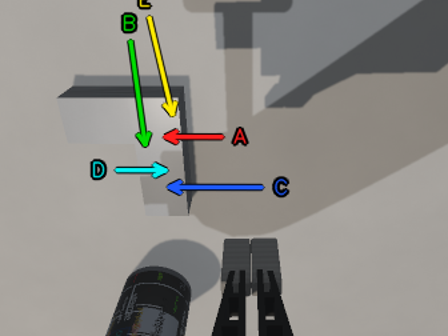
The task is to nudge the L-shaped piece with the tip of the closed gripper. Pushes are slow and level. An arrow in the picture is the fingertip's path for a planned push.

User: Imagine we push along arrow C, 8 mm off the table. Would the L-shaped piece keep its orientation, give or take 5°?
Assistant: No
